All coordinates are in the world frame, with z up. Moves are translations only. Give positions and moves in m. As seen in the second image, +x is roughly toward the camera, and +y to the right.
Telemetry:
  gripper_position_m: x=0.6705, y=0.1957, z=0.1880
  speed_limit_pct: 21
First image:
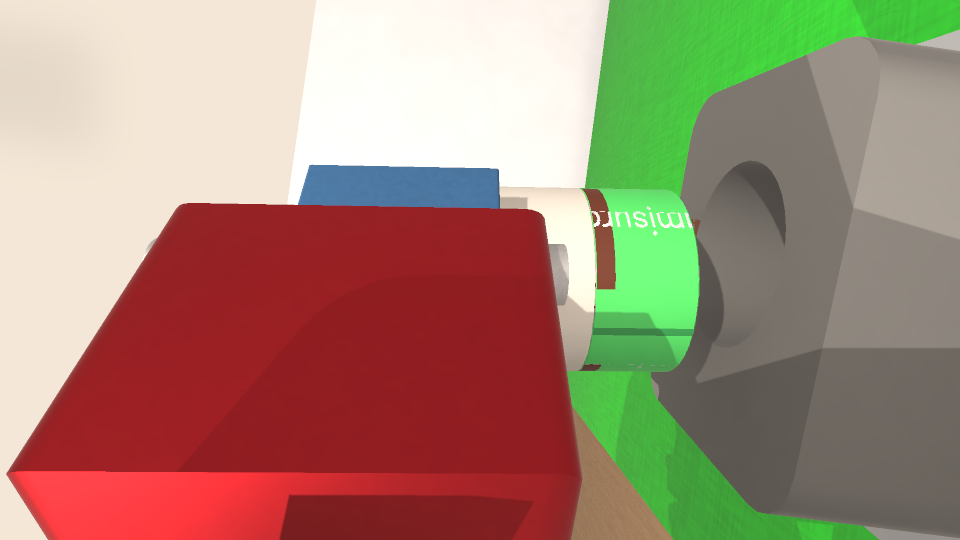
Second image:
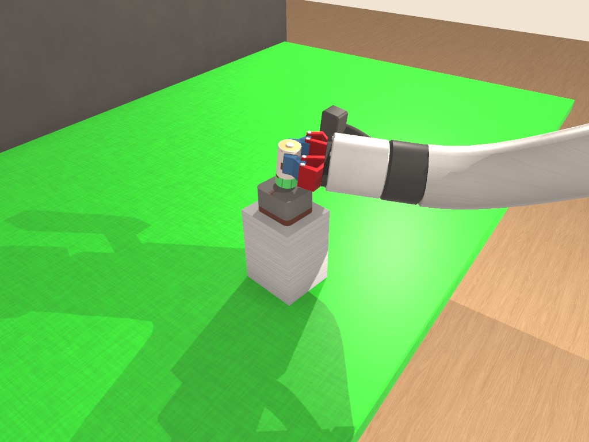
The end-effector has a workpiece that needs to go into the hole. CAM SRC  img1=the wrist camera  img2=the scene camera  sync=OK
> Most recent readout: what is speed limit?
21%
